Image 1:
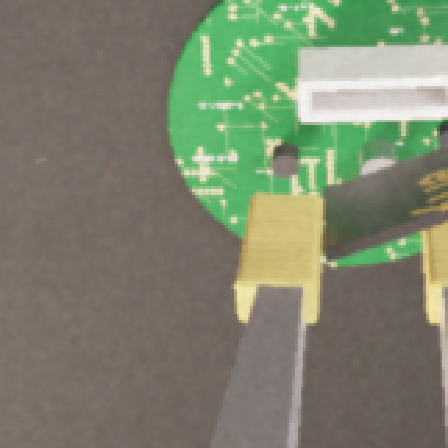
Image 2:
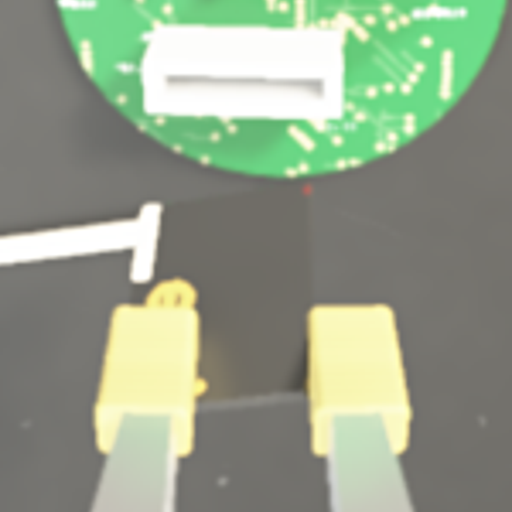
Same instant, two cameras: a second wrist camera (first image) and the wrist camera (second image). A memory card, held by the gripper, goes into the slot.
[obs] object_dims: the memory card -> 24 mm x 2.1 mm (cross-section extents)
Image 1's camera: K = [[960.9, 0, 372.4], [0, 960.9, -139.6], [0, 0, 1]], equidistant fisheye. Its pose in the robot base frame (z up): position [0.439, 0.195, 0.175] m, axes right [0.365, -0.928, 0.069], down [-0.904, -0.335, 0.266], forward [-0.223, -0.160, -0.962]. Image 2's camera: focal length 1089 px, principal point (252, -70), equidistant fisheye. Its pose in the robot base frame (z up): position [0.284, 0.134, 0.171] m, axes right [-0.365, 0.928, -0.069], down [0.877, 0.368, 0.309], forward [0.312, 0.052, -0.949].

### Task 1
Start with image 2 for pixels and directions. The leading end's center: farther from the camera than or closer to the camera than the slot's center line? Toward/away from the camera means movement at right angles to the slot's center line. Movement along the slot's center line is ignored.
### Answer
Farther
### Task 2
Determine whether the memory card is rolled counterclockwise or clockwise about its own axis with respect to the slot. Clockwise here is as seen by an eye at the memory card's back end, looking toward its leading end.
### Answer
Counterclockwise
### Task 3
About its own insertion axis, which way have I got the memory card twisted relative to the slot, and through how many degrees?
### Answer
Counterclockwise, through 18 degrees.
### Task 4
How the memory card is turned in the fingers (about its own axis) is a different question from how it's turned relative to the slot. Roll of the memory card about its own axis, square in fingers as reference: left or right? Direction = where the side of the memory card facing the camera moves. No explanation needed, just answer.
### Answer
Left
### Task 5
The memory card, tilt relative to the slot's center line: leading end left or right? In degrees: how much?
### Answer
4° left
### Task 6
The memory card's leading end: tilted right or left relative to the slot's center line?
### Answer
Left
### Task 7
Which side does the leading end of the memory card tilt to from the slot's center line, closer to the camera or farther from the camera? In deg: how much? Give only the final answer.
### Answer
20° closer
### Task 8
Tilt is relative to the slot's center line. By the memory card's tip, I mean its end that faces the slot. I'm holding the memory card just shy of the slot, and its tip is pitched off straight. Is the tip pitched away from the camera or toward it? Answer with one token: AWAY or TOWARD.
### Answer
TOWARD
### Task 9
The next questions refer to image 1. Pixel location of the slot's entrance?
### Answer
(381, 99)
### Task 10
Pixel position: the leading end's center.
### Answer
(393, 170)
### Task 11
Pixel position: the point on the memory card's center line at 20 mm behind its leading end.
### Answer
(404, 203)
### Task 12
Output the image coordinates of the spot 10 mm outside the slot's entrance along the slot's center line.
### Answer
(385, 127)
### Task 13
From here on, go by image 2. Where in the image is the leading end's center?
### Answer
(227, 198)
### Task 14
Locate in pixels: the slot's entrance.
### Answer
(242, 89)
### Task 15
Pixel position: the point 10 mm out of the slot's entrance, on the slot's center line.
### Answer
(237, 118)
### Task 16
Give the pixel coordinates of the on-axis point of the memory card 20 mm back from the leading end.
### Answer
(216, 322)
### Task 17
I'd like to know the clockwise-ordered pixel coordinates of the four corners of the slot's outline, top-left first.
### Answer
(159, 74), (325, 79), (324, 103), (160, 98)
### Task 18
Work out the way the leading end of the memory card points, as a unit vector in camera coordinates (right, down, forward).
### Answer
[0.05, -0.62, 0.78]
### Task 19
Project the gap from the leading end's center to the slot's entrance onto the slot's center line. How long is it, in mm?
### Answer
28 mm
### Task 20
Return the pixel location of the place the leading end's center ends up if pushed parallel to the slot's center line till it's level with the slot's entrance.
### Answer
(243, 104)
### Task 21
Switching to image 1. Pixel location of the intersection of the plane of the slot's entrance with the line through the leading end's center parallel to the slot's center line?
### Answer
(380, 87)
